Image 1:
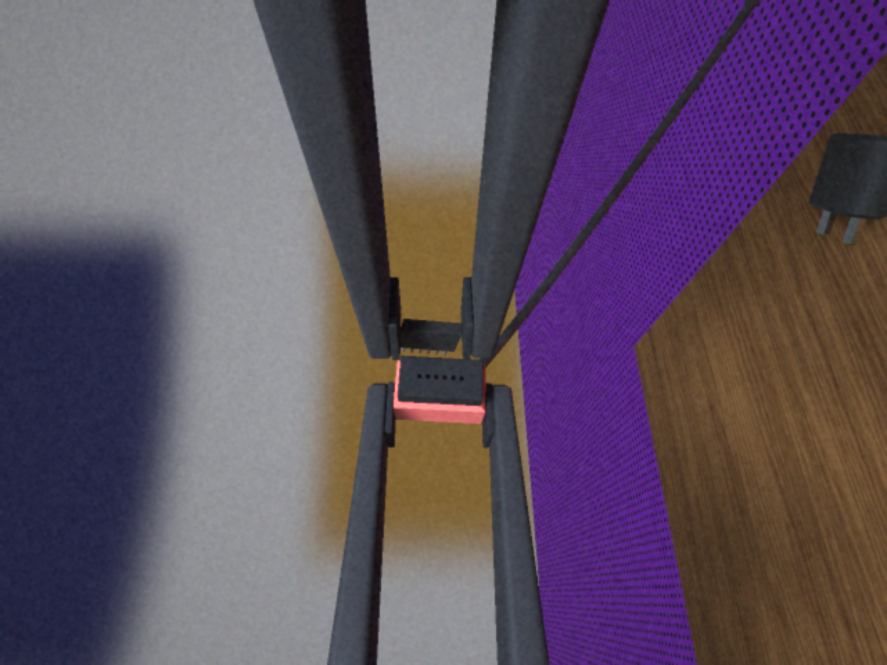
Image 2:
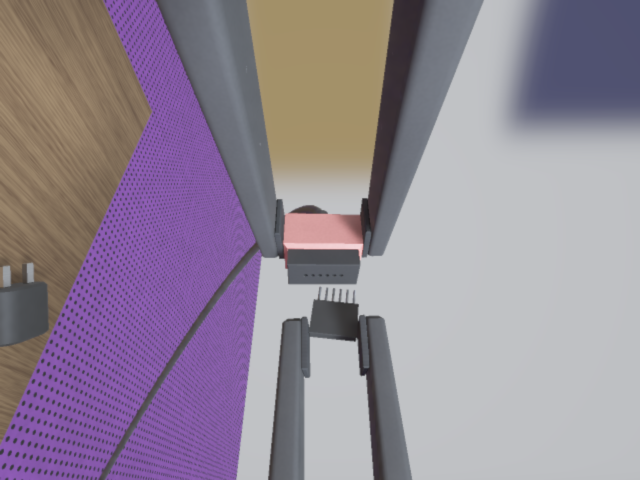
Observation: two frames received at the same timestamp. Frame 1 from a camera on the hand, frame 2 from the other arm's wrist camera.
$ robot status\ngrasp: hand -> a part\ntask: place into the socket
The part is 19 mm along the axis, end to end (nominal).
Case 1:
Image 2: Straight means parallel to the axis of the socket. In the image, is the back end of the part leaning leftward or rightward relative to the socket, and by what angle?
Leftward, 8°
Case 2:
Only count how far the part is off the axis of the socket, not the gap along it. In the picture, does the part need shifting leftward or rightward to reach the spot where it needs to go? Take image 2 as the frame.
It needs shifting leftward.
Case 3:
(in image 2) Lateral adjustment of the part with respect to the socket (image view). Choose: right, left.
Left
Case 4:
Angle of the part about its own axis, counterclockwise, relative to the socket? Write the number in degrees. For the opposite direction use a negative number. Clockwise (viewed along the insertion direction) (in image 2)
2
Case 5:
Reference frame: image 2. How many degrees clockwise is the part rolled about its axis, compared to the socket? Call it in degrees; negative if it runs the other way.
-2
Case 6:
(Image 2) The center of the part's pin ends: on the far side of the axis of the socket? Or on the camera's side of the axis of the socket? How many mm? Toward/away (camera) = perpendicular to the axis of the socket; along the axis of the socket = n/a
Far side, 7.7 mm
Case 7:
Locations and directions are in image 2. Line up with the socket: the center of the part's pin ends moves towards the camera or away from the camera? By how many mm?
Towards, 7.7 mm
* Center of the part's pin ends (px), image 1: [424, 352]
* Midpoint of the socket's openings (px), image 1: [441, 377]
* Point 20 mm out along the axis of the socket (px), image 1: [442, 352]
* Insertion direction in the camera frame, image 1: [-0.04, 0.42, 0.91]
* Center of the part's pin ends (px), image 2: [337, 289]
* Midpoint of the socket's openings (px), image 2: [323, 275]
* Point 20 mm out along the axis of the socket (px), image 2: [324, 327]
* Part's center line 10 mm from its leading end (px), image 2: [335, 313]
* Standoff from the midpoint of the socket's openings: 1.1 mm
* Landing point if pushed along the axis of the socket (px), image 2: [337, 286]
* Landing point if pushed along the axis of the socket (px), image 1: [424, 353]
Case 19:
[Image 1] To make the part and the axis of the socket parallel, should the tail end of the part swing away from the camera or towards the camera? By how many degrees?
0°
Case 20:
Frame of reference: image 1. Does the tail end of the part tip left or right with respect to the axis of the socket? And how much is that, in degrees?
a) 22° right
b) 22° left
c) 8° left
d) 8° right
d
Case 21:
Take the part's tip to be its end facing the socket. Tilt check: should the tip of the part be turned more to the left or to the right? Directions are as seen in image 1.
right
